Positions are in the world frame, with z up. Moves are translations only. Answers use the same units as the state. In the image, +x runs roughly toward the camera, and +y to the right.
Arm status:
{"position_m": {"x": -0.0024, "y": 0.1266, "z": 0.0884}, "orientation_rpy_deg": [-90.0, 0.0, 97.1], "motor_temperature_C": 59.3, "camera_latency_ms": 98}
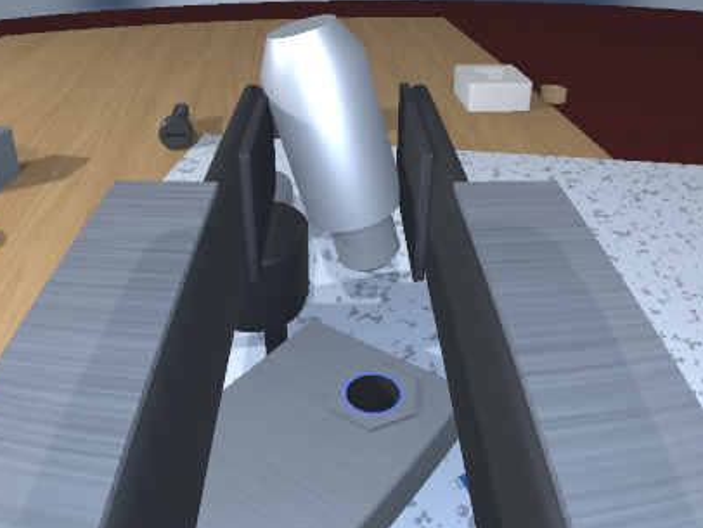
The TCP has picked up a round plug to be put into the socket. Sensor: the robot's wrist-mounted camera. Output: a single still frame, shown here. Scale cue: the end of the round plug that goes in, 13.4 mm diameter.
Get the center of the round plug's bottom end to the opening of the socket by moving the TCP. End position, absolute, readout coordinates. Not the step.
{"x": -0.0020, "y": 0.1283, "z": 0.0469}
